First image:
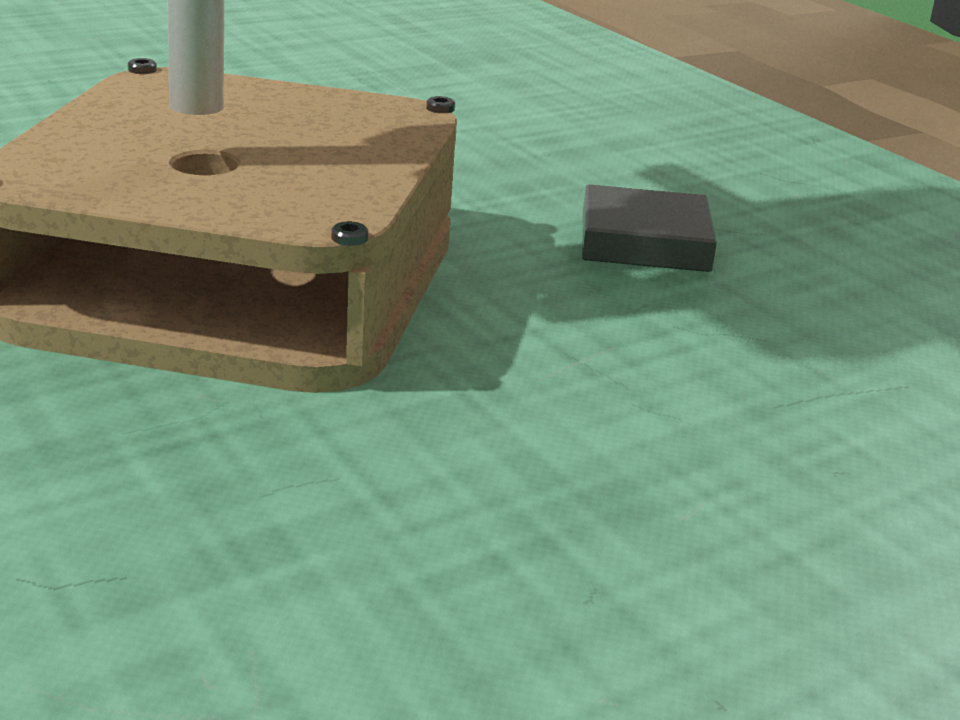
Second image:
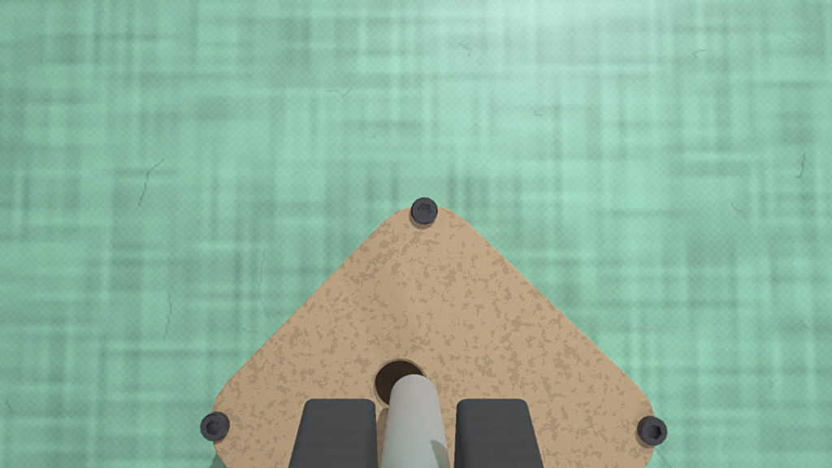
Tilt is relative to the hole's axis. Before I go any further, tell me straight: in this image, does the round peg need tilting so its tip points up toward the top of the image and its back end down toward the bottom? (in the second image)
No
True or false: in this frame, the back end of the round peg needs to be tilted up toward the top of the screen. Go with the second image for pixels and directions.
True
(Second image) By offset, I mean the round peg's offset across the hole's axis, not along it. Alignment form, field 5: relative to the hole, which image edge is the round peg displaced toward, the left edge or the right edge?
Right edge
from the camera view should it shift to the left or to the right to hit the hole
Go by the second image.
to the left
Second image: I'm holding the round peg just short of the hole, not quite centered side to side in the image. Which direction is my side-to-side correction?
Leftward.
